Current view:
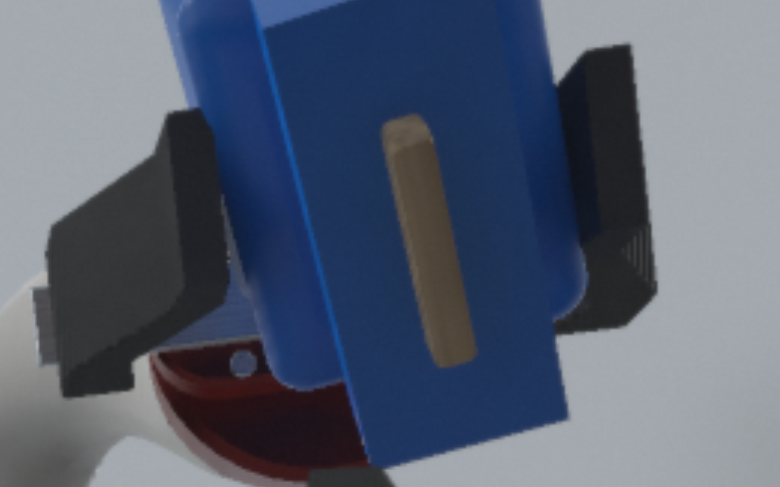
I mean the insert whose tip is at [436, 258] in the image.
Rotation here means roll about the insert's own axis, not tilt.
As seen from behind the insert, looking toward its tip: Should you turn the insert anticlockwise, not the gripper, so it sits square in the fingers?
Yes

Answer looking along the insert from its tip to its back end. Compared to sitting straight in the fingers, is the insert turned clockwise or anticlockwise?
Anticlockwise

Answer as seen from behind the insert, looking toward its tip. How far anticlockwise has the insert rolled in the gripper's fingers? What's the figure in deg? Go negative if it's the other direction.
-10

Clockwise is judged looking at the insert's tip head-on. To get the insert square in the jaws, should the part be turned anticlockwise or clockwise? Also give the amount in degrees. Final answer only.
Clockwise, 10°
